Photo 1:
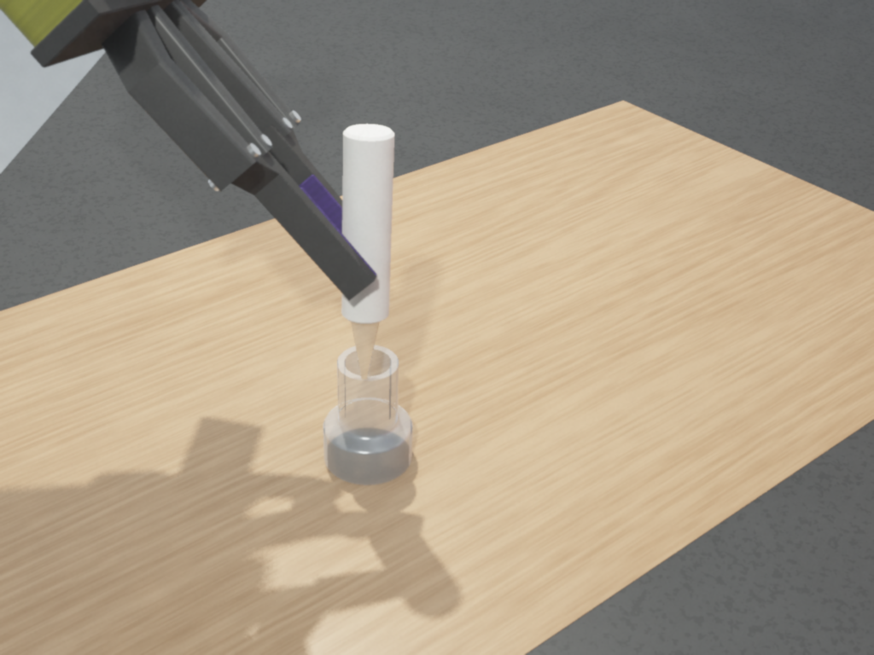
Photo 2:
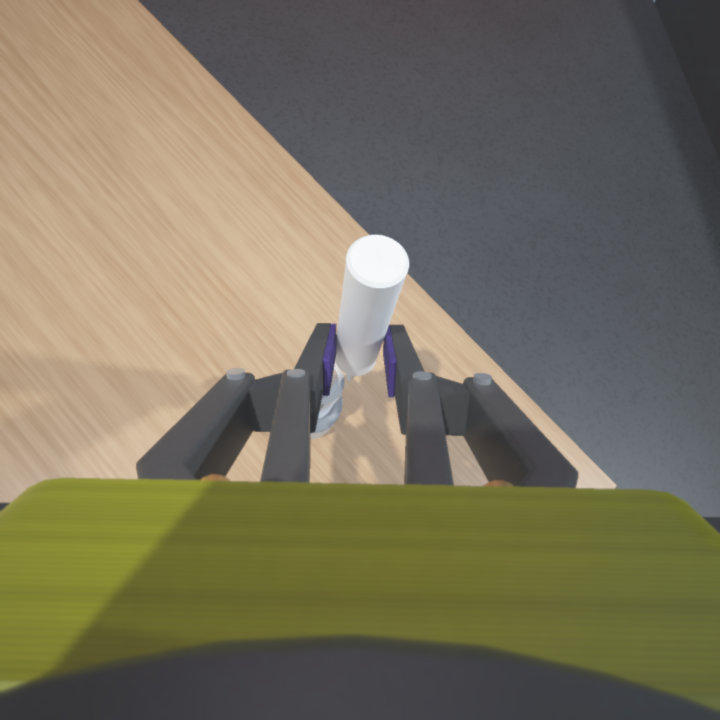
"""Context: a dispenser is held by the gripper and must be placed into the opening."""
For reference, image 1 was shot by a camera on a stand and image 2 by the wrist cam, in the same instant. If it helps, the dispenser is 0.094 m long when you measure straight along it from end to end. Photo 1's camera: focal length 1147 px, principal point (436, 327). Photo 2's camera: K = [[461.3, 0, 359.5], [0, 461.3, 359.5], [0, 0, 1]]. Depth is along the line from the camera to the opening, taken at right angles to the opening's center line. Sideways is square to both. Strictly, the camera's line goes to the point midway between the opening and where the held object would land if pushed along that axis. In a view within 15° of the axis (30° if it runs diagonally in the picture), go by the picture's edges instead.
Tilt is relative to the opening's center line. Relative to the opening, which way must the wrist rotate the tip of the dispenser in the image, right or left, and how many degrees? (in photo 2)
Left, 8 degrees

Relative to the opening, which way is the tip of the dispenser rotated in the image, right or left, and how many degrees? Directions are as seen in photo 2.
Right, 8 degrees

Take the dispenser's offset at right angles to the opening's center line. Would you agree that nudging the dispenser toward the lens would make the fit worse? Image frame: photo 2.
No

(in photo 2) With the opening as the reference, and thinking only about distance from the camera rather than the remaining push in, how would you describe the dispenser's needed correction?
Closer to the camera

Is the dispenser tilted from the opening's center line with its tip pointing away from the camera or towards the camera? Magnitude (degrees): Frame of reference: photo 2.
Away, 4°

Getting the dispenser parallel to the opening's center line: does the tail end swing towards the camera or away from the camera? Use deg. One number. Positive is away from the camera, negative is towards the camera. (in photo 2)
4

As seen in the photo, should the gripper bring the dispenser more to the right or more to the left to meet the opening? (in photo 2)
It should bring it more to the left.
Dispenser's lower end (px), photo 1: (364, 378)
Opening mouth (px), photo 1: (367, 362)
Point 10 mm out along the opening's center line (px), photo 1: (367, 340)
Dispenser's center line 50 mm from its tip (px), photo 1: (366, 252)
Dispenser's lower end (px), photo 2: (350, 379)
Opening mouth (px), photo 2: (319, 379)
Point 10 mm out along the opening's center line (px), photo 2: (323, 371)
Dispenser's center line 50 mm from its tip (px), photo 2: (361, 330)
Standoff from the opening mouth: 2.7 mm
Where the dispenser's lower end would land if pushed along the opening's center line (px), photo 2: (348, 381)
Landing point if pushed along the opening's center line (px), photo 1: (364, 383)
